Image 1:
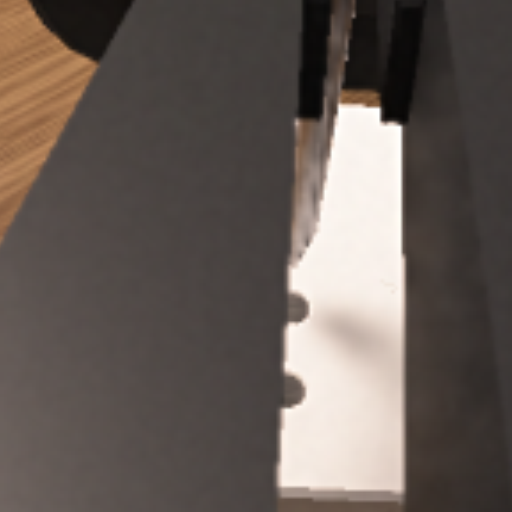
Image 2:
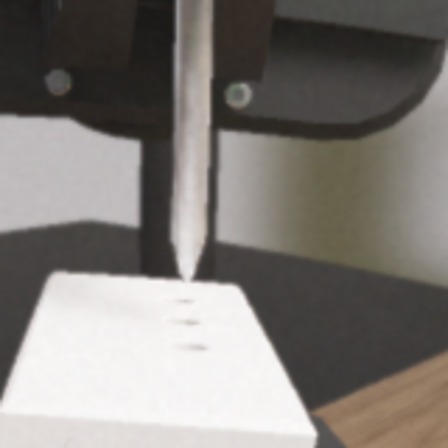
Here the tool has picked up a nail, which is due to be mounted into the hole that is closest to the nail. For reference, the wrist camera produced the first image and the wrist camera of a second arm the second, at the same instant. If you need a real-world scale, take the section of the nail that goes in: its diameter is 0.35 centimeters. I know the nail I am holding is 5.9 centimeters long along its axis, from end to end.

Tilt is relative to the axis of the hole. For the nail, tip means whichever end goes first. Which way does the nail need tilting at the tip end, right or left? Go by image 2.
Left
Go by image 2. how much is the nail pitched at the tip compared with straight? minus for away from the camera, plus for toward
-12°
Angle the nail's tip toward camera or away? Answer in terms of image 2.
toward
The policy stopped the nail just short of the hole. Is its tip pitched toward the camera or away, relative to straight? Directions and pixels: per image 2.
Its tip is pitched away from the camera.
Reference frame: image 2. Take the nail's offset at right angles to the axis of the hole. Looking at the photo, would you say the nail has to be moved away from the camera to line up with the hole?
Yes
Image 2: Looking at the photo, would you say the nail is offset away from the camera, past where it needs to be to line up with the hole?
No
